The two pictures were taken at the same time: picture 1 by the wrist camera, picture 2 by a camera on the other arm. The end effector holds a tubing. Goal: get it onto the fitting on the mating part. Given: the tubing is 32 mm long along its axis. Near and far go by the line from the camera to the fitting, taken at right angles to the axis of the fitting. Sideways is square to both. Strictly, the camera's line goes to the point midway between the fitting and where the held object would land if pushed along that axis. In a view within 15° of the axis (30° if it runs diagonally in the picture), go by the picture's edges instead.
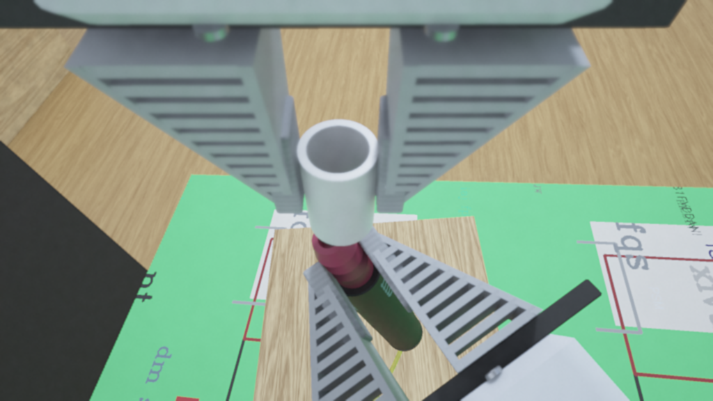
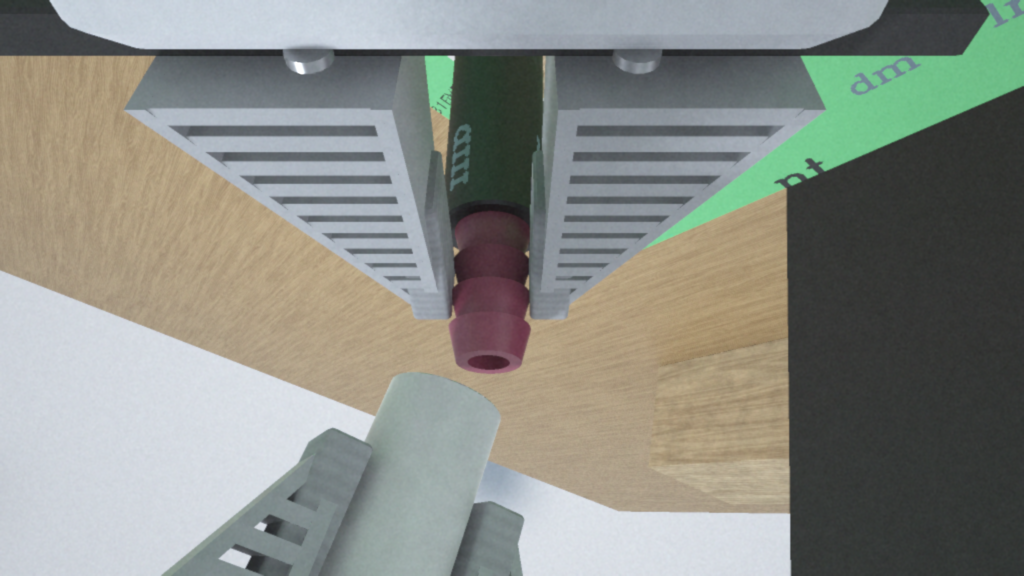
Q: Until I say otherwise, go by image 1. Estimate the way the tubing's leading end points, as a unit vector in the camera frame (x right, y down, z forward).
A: [0.00, 0.57, 0.82]
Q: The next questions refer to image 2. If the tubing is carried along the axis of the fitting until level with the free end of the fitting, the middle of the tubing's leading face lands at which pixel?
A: [449, 359]
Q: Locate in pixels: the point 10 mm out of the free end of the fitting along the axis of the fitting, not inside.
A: [486, 416]
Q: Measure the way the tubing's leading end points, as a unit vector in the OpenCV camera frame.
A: [0.29, -0.80, 0.53]
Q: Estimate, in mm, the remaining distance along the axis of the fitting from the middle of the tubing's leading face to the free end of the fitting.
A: 7.7 mm
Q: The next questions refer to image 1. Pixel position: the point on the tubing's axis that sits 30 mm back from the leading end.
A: [338, 154]
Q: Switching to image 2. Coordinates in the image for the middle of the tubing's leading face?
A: [446, 400]
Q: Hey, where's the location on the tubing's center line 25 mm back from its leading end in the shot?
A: [389, 548]
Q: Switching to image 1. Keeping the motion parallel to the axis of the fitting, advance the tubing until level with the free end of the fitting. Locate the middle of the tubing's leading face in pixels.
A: [348, 228]
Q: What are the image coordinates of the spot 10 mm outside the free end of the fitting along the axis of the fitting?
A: [317, 223]
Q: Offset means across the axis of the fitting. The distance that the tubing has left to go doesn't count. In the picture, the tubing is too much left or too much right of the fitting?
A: Too much right
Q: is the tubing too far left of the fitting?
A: no
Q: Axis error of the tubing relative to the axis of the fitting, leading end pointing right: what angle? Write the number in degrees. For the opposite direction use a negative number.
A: -16
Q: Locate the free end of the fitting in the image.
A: [328, 237]
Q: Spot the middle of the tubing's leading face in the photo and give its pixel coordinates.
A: [341, 217]
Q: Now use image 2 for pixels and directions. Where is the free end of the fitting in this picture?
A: [488, 362]
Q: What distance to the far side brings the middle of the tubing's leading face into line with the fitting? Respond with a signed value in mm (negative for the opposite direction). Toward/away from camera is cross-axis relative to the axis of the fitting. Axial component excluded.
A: +1.0
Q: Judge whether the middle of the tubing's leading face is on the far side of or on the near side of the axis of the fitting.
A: Near side
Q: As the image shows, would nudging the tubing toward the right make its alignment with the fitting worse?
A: No
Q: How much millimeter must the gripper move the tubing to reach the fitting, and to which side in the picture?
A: 7.2 mm to the right
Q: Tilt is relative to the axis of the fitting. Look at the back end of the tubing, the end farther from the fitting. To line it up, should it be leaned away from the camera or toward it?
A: Away
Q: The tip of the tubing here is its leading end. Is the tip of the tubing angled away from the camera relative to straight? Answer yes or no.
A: yes
